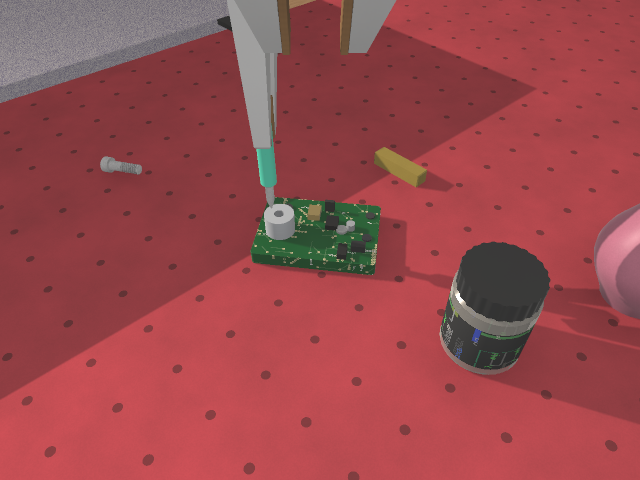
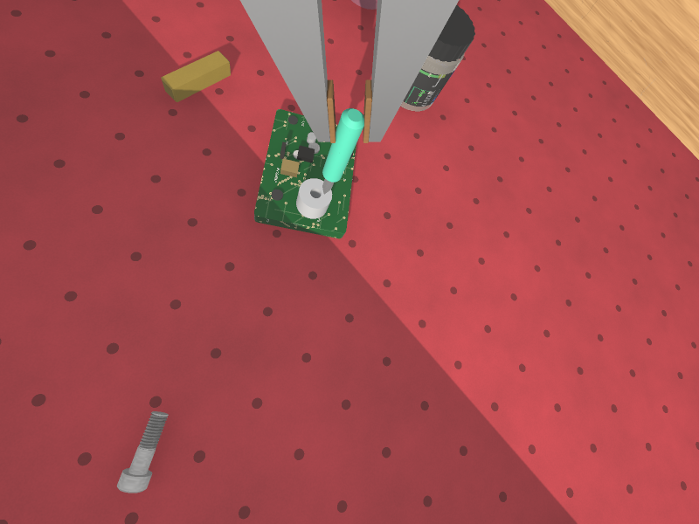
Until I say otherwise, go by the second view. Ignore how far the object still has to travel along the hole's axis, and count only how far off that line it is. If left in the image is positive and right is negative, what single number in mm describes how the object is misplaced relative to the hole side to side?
-4.7 mm
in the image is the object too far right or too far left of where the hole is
too far right
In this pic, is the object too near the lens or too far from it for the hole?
Too near
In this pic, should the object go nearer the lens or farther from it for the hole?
Farther
